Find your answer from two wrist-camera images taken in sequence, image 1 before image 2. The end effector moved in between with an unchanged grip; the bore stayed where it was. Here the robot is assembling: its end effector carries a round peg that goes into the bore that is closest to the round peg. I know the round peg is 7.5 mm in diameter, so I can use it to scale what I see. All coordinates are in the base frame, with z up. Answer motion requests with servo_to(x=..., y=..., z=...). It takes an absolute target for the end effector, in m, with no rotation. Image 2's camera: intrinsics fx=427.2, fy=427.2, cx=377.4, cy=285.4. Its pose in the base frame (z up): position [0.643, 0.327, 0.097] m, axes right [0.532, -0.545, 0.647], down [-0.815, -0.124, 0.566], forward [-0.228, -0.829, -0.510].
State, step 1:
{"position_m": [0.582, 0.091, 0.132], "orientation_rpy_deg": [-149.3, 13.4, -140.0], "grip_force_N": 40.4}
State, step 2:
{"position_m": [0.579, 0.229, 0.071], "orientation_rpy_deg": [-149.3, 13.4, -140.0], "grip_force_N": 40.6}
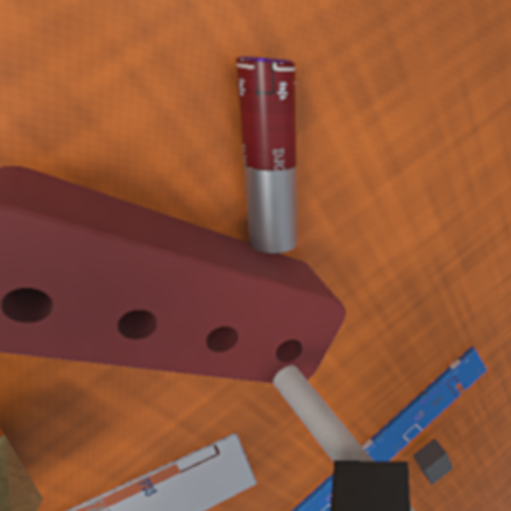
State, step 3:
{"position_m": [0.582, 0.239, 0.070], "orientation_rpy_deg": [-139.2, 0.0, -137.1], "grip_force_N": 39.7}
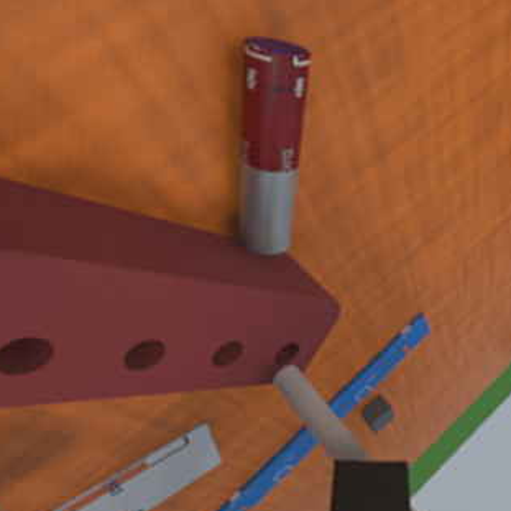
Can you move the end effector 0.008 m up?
servo_to(x=0.582, y=0.239, z=0.078)
